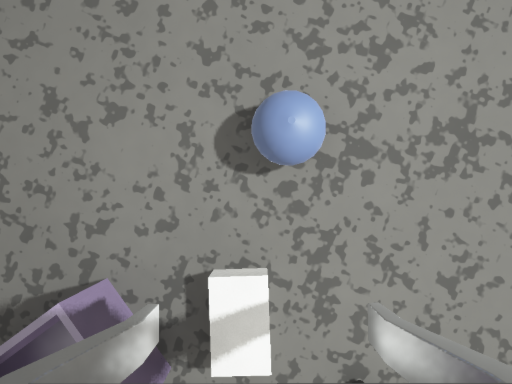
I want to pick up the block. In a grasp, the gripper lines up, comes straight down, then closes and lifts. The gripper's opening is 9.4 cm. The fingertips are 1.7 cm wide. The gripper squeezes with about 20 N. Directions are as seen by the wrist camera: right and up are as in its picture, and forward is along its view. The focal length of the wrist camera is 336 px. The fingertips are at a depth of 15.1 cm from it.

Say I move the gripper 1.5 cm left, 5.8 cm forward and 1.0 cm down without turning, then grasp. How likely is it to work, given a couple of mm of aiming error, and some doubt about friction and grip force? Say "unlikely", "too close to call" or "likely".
likely

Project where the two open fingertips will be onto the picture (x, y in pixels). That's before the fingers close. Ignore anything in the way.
(161, 302) and (312, 301)

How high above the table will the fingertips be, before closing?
0.9 cm
